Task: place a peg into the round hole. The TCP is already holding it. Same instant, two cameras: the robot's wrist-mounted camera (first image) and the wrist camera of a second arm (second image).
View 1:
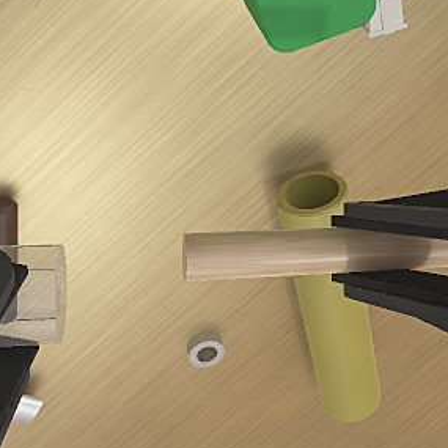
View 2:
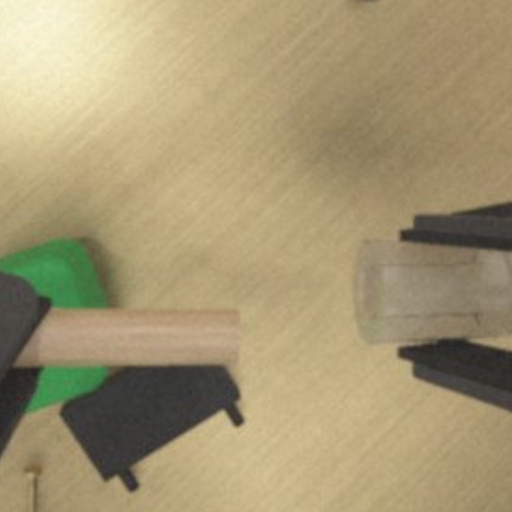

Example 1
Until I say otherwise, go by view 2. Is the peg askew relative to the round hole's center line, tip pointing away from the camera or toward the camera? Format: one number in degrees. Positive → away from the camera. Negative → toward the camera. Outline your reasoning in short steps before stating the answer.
If it were straight, the peg would be seen about 80° from end-on
It's seen about 83° from end-on
Its back end leans 83 - 80 = 3° away from the camera, so its tip points toward the camera
Answer: -3
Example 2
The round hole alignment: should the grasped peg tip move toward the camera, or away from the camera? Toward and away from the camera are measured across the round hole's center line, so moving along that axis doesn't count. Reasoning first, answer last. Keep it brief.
View 2: tip at [237, 336], round hole at [367, 292]
View 1: tip at [184, 257], round hole at [61, 293]
Let g be the gap along the axis, d the offset away from view 2's camera, and s the offset downward in view 2
s ≈ 7.1 mm
In view 2 it looks 23.9 mm out along the axis: 0.95 g + 0.31 d - 0.01 s = 23.9
In view 1 it looks -6.2 mm across the axis (down is positive): -0.82 d - 0.57 s = -6.2
Solving: g = 24.4 mm, d = 2.6 mm
Answer: Toward
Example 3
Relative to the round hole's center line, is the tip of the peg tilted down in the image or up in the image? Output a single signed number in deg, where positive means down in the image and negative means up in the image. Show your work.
Tip at [237, 336]
30 mm back along its center line: [61, 337]
If it were straight, that would be at [61, 344]
The difference has a component of 7.2 px up in the image
At about 5.92 px/mm, that's 7.2 / 5.92 = 1.2 mm
Its back end leans asin(1.2 / 30) = 2° that way, so its tip points down in the image
Answer: 2
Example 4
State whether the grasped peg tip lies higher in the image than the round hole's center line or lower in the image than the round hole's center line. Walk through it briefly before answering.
Tip at [237, 336], round hole at [367, 292]
Gap along the axis ≈ 24.3 mm
Pushed straight in, it lands at [364, 330]
Its miss has a component of 38.0 px down in the image
Scale that way ≈ 5.33 px/mm
Offset = 38.0 / 5.33 = 7.1 mm
Answer: Lower
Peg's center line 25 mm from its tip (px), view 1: [303, 251]
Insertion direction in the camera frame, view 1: [-0.98, 0.00, -0.21]
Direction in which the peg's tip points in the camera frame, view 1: [-0.96, 0.01, -0.27]
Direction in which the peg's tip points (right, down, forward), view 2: [0.96, 0.04, 0.28]
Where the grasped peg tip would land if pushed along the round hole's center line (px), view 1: [59, 261]
